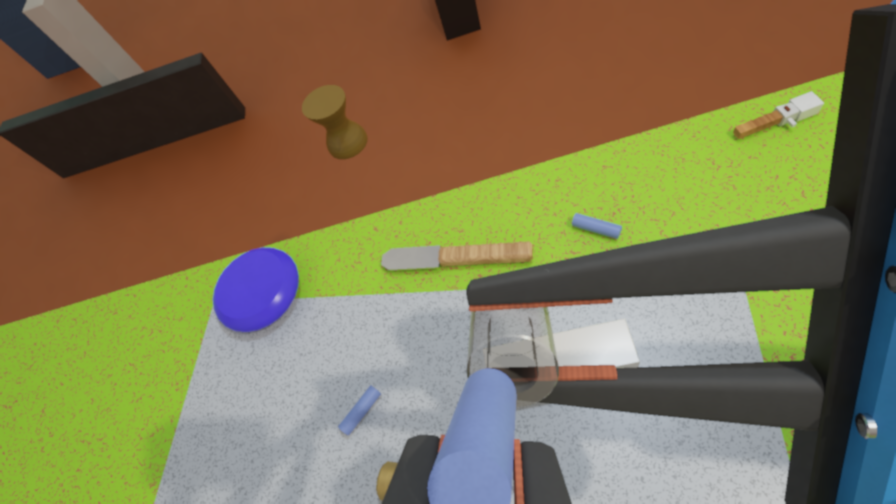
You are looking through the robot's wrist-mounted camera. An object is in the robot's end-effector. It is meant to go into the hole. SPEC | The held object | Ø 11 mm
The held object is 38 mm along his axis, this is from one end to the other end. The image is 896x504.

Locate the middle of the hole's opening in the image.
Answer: [512, 373]

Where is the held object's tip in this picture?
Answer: [489, 394]

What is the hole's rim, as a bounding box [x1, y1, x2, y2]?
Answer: [486, 352, 538, 393]

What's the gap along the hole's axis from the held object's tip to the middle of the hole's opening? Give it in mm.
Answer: 7.0 mm

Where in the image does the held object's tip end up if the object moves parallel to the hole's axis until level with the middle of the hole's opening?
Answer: [489, 372]

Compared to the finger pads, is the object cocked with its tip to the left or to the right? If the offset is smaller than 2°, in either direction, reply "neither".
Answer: Right

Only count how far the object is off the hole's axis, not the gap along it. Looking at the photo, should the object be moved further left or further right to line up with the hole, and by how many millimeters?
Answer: Further right, 4.9 mm

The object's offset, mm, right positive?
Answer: -4.9 mm

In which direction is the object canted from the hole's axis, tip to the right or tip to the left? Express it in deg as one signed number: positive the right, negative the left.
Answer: +3

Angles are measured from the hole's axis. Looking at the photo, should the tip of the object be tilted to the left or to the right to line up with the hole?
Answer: To the left.

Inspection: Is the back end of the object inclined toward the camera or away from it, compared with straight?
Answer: The back end is inclined 23° toward the camera.

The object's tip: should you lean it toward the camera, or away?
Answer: toward

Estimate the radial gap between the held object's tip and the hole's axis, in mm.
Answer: 5.0 mm
